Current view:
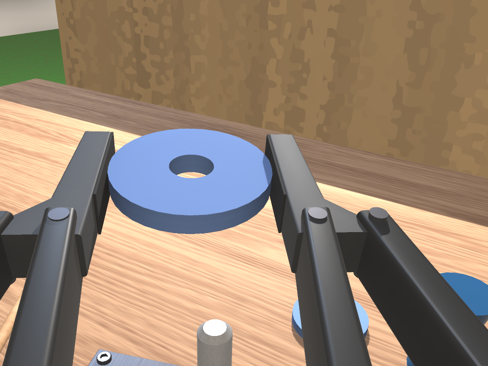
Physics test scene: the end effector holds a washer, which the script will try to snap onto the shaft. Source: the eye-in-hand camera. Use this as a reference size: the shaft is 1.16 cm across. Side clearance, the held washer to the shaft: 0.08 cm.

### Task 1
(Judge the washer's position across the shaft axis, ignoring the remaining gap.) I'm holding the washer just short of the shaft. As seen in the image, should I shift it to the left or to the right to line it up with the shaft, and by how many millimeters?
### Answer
To the right, 7.0 mm

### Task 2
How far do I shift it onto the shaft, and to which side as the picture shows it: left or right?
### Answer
7.0 mm to the right

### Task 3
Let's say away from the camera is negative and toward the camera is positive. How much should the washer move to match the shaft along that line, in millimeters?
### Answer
+12.1 mm

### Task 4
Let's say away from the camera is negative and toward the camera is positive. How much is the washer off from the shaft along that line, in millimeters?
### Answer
-12.1 mm

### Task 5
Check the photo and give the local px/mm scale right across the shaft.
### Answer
3.1

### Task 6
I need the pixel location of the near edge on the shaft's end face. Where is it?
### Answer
(215, 335)

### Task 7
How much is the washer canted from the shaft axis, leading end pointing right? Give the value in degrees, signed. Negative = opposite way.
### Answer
-1

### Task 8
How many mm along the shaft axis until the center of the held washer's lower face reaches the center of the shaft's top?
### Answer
45.6 mm

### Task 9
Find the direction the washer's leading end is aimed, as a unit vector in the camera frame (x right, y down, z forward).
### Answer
[-0.07, 0.83, 0.55]

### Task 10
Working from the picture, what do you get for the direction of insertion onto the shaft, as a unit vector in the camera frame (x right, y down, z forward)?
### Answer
[-0.03, 0.90, 0.44]

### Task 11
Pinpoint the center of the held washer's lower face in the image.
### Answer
(191, 183)

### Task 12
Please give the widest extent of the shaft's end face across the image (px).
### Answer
23 px

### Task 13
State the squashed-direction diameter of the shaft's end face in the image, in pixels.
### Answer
16 px

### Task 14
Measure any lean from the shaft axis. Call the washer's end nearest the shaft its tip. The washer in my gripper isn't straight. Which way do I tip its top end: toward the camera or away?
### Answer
Away from the camera.

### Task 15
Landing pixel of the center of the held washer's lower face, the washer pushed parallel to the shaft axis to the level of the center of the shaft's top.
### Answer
(193, 303)

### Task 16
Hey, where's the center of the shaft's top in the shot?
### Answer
(214, 327)

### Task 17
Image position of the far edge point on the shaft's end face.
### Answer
(214, 319)
